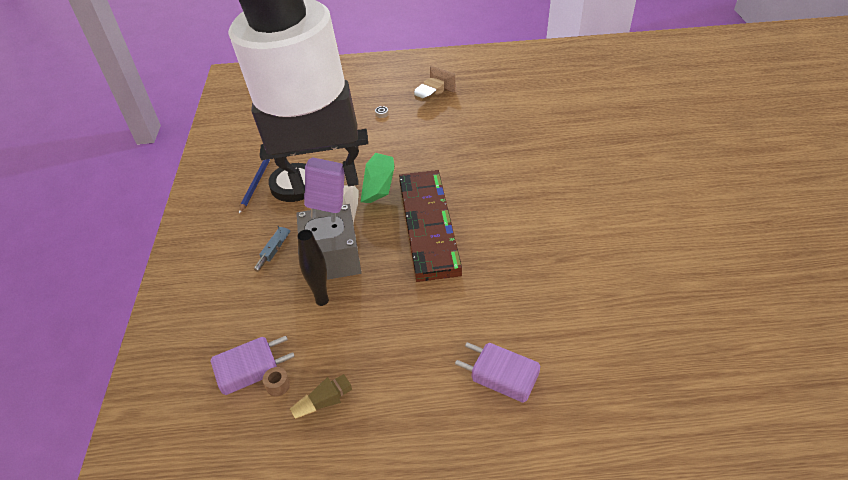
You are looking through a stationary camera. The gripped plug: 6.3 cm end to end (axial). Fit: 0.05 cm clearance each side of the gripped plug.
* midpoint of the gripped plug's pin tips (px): (323, 219)
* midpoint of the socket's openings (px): (324, 227)
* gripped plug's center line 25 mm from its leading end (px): (323, 198)
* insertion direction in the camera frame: [0.04, 0.69, 0.72]
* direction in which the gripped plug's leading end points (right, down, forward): [-0.14, 0.71, 0.69]
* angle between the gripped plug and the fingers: 14°
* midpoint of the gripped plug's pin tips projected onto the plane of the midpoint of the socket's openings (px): (324, 225)
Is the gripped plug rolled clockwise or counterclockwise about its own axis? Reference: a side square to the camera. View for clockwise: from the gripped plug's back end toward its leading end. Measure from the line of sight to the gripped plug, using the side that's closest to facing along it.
clockwise
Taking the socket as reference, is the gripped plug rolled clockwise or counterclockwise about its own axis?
clockwise
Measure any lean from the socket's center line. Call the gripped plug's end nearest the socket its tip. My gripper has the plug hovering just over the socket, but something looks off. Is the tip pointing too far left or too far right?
Too far left.
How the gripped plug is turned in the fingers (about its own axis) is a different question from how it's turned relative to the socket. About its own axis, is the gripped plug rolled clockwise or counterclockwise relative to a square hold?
clockwise
